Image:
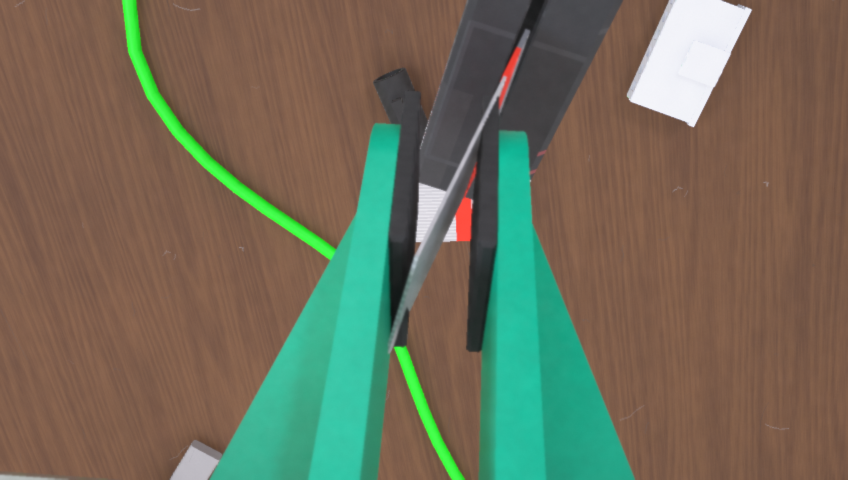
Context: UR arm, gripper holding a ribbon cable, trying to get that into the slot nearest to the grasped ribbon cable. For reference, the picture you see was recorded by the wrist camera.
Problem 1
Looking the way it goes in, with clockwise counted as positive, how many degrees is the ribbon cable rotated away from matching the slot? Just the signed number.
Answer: -2

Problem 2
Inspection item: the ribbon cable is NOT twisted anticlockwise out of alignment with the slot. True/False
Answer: False

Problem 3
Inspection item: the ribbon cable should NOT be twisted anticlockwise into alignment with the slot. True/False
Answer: True

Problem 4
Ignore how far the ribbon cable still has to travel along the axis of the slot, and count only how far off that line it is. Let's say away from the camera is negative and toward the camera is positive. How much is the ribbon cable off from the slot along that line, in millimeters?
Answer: -6.4 mm

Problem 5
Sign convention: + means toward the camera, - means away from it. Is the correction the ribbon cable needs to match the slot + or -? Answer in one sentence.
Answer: The correction is +.

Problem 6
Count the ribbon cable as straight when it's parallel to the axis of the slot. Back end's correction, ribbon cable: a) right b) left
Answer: a

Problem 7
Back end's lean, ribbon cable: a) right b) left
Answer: b

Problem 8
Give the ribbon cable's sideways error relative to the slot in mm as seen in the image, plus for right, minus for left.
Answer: -0.6 mm

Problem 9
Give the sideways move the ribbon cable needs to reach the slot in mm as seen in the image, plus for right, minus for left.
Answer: +0.6 mm

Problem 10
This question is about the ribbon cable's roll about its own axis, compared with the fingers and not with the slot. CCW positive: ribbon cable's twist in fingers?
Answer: -10°
